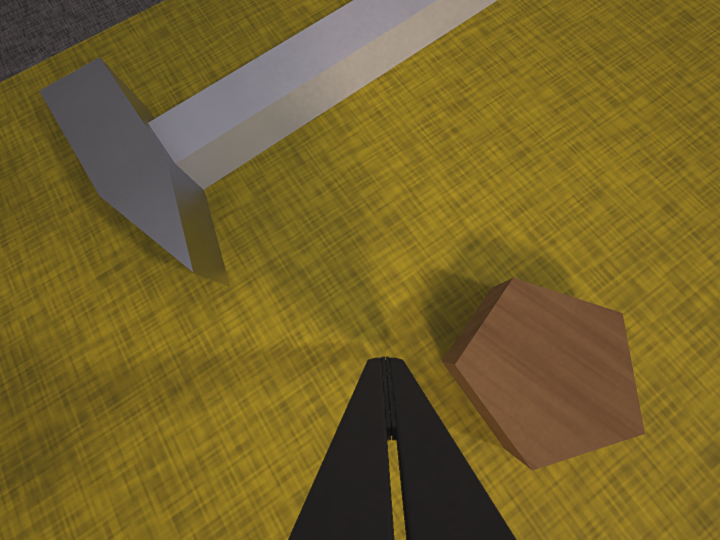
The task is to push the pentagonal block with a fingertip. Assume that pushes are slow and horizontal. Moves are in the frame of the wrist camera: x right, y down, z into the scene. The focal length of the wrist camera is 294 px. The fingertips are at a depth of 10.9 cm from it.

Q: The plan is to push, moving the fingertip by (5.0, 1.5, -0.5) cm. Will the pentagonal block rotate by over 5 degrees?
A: Yes.

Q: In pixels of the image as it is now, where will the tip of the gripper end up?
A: (527, 409)
